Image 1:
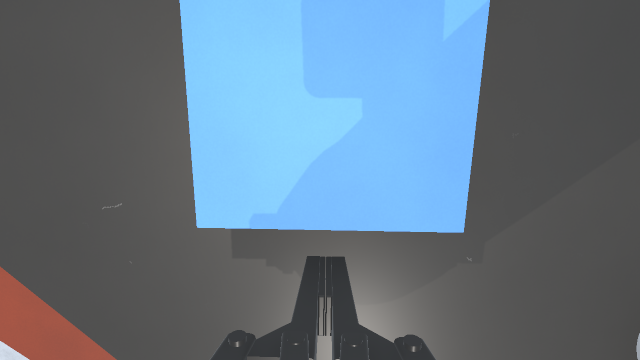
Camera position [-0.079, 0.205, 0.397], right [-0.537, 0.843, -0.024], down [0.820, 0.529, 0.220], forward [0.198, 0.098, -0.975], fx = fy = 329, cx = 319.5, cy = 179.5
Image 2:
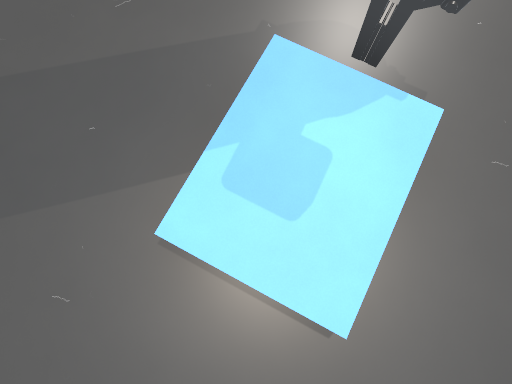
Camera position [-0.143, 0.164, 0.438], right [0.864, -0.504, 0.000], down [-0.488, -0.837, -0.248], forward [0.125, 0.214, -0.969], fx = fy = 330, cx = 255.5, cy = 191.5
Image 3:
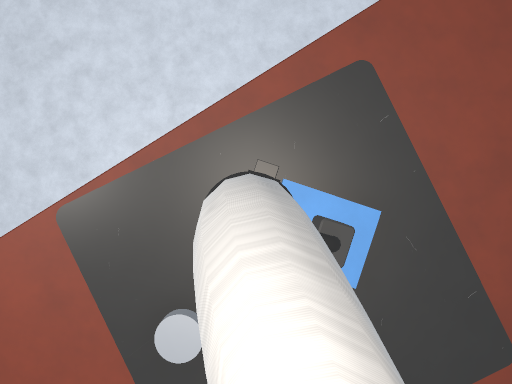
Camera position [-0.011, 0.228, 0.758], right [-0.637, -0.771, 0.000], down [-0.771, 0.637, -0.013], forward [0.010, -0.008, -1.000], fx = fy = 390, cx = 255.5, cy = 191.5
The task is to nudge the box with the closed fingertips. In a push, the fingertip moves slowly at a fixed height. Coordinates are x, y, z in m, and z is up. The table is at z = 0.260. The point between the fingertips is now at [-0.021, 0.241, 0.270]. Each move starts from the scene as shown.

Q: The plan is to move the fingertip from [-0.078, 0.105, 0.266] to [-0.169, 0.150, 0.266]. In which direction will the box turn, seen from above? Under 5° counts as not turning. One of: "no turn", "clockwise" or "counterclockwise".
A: clockwise

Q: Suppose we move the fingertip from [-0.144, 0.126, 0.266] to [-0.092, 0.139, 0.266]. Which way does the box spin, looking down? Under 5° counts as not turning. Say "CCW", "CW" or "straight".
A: CCW

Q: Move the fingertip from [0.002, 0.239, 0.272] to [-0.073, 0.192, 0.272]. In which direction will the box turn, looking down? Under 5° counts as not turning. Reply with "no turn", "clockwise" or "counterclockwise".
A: clockwise

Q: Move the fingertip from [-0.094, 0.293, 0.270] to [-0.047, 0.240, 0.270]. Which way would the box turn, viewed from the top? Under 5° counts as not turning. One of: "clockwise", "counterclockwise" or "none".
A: clockwise

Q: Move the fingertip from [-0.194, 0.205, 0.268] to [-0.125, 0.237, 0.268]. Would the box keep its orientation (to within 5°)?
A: Yes

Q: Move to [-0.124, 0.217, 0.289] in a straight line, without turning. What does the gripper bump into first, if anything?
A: The box

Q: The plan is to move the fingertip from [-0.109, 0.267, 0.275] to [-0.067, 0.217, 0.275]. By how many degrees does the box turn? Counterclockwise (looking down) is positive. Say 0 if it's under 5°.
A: -30

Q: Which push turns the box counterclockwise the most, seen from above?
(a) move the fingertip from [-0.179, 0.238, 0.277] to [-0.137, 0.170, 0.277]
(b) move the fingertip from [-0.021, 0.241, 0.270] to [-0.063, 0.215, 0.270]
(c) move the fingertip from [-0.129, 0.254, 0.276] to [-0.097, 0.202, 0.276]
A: (a)

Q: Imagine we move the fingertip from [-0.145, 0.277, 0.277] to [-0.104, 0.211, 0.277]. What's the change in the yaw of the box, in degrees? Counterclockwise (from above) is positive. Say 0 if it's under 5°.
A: 0

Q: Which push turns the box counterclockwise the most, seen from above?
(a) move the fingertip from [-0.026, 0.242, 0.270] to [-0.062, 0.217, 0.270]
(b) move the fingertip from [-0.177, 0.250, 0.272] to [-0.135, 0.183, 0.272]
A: (b)

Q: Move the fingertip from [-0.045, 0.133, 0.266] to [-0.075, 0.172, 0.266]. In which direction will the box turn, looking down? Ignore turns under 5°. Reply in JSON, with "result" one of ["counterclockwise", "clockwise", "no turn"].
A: {"result": "no turn"}

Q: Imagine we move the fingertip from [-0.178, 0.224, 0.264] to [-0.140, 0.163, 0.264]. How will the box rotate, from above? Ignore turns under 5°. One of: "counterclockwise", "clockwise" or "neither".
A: counterclockwise

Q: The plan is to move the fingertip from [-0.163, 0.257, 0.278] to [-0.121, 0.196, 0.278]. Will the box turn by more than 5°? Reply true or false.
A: true

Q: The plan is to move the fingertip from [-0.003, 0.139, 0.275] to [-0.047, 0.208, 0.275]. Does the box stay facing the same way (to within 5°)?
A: No
